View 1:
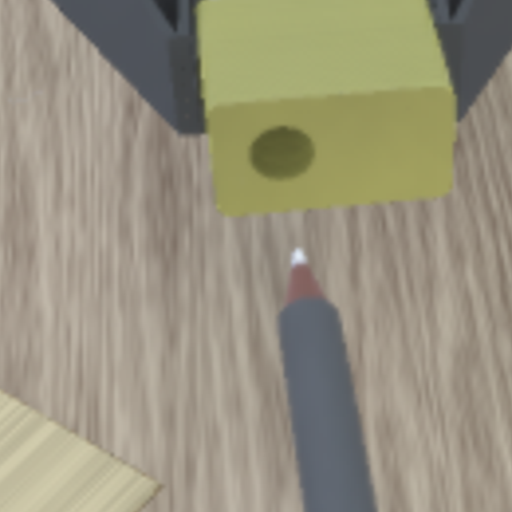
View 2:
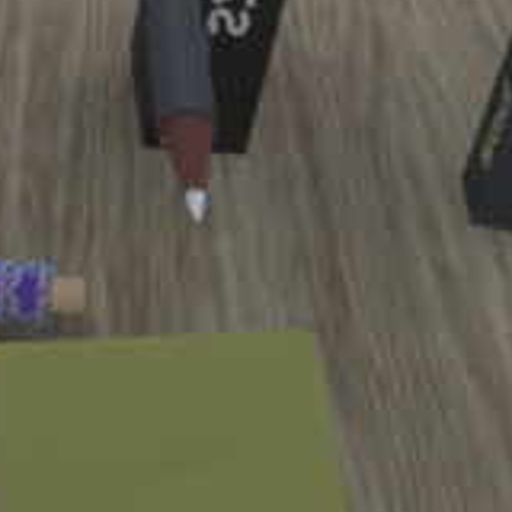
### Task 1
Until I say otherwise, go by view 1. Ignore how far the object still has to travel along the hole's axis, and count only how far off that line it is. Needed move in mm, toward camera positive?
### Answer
-1.4 mm
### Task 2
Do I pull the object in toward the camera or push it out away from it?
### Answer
Push it out away from the camera, 1.4 mm.
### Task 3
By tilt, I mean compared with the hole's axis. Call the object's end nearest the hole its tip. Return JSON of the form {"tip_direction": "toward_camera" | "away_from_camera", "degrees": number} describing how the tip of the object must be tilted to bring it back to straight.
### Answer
{"tip_direction": "toward_camera", "degrees": 3}
